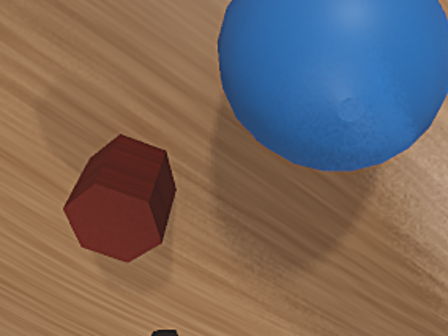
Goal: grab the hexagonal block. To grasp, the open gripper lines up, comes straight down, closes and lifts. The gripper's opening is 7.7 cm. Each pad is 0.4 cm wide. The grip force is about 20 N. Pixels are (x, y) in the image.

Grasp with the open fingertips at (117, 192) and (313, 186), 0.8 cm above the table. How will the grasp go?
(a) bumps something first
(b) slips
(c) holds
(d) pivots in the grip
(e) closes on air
a
